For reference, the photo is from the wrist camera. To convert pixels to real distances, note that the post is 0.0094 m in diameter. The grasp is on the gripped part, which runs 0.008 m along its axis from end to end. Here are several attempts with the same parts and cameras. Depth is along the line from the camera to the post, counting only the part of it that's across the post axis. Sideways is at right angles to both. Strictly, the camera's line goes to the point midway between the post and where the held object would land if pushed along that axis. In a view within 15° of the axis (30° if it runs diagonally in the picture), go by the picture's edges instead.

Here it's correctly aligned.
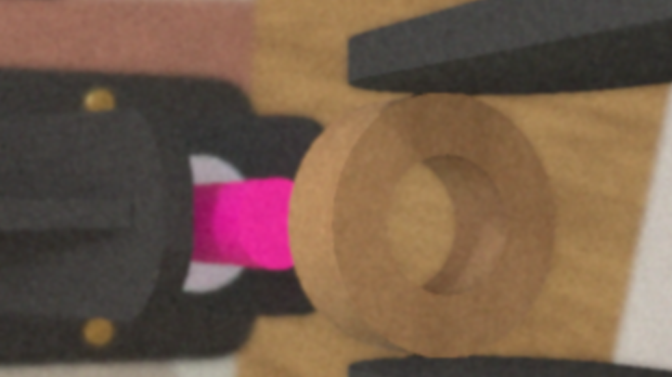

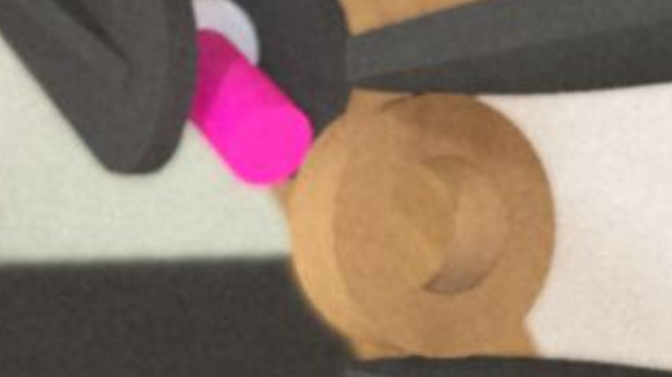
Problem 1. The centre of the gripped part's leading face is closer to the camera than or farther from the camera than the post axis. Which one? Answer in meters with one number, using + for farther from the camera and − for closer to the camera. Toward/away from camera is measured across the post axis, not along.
-0.0014
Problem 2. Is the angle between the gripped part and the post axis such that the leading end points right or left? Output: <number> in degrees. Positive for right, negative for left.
-22.5
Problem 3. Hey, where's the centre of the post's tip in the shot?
(269, 146)
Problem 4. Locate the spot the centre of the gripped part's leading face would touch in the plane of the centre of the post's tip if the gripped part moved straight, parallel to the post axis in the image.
(290, 113)

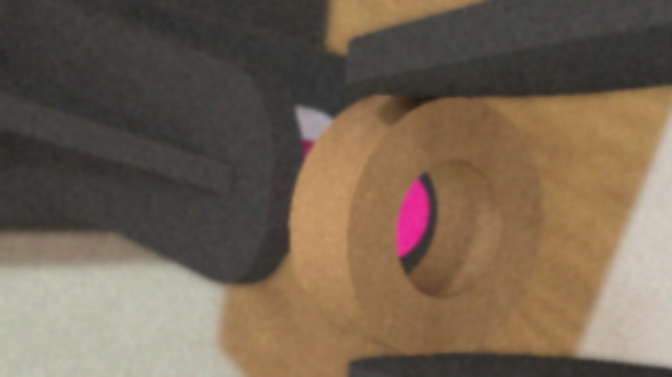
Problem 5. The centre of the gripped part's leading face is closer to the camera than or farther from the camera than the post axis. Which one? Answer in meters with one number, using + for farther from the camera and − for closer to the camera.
-0.0087
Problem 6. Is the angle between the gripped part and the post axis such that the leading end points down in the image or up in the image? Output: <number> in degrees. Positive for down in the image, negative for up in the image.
7.2
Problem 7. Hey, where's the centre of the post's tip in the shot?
(388, 214)
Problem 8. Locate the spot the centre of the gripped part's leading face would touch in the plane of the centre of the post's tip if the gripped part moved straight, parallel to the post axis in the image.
(317, 189)

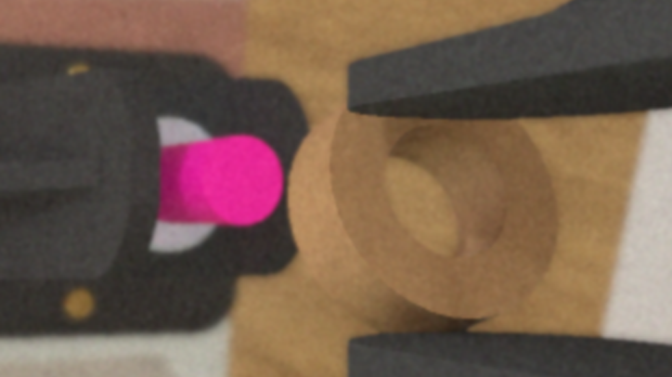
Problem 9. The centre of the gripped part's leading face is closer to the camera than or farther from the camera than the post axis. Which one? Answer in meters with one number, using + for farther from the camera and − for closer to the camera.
0.0022
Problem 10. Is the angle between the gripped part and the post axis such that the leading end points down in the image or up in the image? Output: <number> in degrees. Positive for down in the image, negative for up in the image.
18.8
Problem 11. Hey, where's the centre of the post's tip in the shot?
(243, 180)
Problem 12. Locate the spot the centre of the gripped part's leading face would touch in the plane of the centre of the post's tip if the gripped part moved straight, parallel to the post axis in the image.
(262, 219)

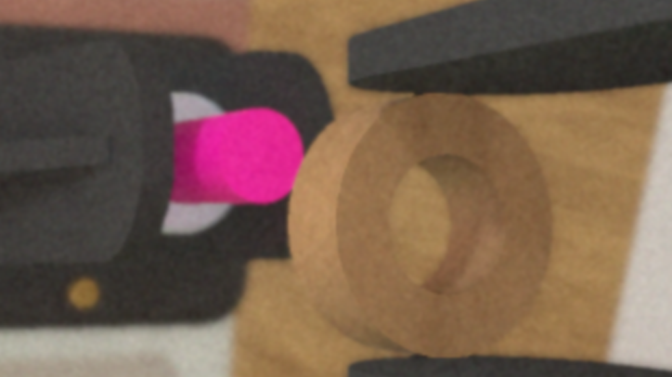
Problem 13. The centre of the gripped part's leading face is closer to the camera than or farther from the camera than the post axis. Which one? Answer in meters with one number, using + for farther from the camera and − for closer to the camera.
0.0039
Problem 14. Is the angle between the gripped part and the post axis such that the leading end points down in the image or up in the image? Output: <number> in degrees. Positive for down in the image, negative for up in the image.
0.6
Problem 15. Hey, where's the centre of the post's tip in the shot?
(261, 155)
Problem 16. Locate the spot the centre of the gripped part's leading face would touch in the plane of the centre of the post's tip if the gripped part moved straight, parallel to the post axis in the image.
(299, 224)

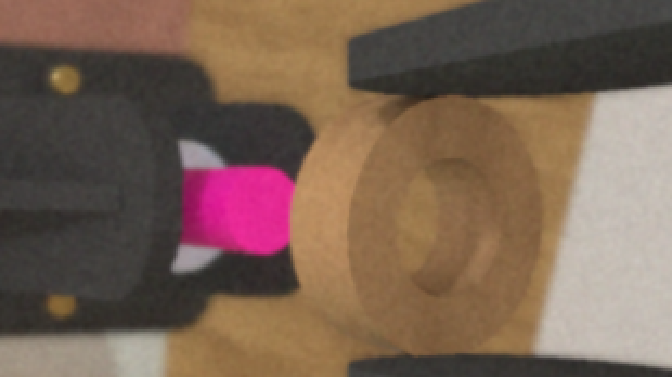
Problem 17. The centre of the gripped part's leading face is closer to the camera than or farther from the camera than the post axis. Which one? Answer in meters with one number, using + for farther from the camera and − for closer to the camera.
-0.0040
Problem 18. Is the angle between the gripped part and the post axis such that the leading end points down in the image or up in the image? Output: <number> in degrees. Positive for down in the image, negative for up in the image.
-3.1
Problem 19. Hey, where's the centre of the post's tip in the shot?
(264, 210)
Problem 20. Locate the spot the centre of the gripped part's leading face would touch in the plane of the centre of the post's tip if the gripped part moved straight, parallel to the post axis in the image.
(231, 211)
